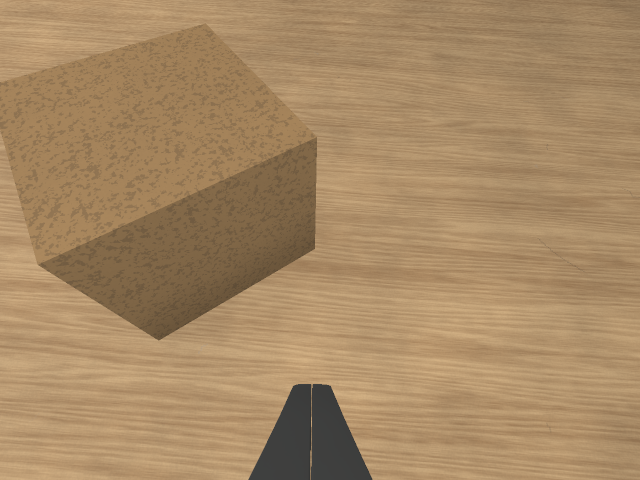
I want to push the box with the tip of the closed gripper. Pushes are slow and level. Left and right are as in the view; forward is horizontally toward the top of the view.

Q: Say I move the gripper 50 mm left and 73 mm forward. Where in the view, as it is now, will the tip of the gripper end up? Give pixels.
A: [205, 216]

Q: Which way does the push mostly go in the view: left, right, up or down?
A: up

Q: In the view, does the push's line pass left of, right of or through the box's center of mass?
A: Through it

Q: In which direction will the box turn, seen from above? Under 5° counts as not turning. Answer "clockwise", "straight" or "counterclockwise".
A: straight
